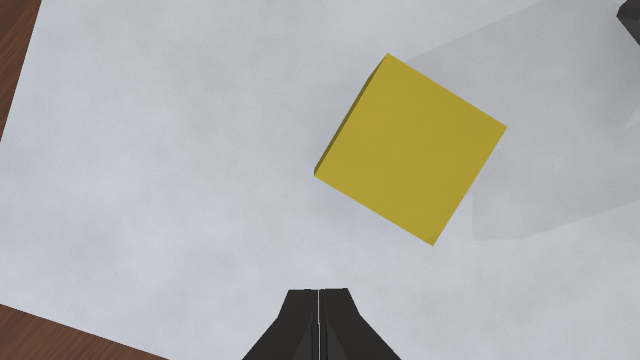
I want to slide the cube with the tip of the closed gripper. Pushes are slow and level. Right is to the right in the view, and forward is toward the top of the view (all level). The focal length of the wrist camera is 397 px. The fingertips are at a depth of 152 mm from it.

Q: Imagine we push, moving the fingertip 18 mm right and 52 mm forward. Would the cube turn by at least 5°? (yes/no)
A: yes
